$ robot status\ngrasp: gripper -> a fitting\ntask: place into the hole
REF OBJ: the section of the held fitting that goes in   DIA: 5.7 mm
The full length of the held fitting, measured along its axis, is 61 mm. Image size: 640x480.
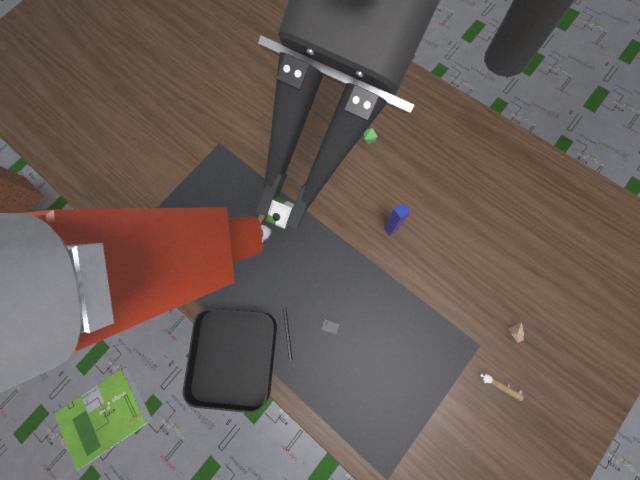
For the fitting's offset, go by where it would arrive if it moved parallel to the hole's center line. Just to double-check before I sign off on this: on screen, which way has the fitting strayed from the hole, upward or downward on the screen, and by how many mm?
Downward, 8.6 mm
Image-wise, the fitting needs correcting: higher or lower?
Higher
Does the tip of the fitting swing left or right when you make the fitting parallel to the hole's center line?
left
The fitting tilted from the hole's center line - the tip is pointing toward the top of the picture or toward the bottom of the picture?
down
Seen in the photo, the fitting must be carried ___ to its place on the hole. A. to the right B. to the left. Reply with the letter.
A
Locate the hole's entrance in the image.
(276, 216)
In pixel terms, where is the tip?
(268, 231)
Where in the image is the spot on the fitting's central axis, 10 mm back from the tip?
(261, 232)
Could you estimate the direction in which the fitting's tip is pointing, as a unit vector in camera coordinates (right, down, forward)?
[0.28, -0.11, 0.95]
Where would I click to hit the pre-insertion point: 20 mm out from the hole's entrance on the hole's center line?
(268, 223)
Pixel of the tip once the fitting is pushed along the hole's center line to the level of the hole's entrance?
(272, 227)
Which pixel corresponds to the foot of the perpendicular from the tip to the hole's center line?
(272, 220)
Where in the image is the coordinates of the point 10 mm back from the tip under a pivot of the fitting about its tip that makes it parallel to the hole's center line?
(263, 235)
